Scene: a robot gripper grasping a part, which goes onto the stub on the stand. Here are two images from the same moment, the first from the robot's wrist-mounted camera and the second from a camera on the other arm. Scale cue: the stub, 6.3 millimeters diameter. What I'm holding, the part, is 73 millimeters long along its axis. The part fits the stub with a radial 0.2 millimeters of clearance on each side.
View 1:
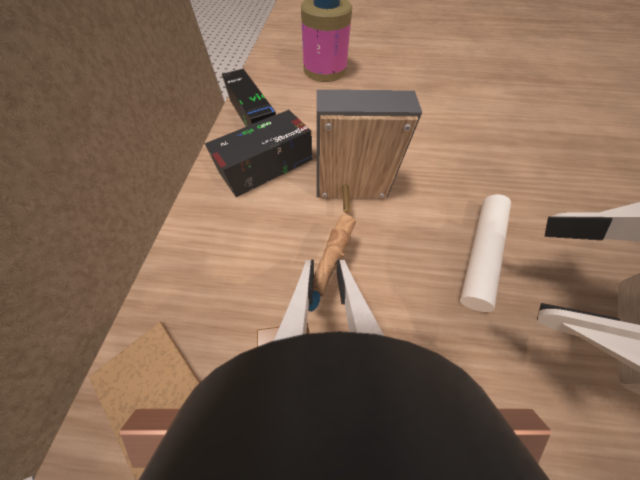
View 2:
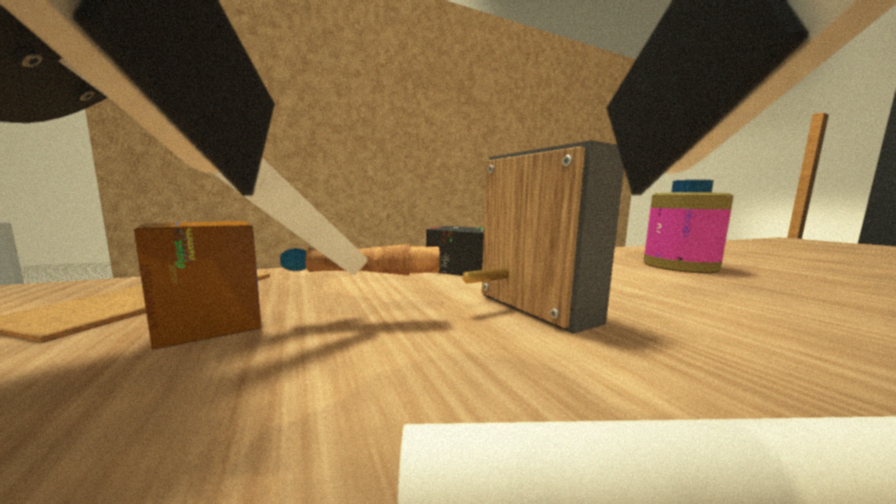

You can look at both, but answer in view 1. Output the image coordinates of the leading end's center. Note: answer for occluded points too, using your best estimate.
(347, 220)
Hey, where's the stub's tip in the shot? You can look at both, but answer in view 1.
(347, 212)
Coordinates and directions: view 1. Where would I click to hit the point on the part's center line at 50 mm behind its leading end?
(321, 277)
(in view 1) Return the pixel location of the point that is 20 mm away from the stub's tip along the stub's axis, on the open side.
(348, 232)
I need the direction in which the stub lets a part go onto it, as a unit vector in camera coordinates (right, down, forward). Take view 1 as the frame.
[0.00, -0.87, 0.49]
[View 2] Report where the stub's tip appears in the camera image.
(464, 278)
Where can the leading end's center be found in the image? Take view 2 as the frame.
(438, 260)
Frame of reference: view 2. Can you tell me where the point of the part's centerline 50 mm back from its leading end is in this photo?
(333, 259)
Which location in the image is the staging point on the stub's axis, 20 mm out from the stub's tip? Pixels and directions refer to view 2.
(430, 282)
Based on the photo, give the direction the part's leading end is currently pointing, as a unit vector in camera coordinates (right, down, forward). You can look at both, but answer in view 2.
[0.99, 0.00, 0.13]
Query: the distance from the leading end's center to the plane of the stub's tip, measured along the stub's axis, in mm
14.9 mm
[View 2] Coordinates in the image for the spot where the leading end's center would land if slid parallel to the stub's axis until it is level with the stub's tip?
(463, 257)
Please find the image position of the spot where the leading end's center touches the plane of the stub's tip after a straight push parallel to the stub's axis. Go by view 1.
(346, 204)
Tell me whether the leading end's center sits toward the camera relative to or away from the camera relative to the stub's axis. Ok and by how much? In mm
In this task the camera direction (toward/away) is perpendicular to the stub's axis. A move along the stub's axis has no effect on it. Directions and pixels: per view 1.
toward, 10.7 mm
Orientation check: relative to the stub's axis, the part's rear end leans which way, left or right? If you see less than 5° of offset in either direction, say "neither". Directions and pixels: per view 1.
left
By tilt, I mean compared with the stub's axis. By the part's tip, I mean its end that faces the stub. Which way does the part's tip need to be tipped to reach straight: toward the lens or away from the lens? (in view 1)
Toward the lens, by 4°.
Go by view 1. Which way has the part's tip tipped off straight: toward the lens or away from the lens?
Away from the lens, by 4°.
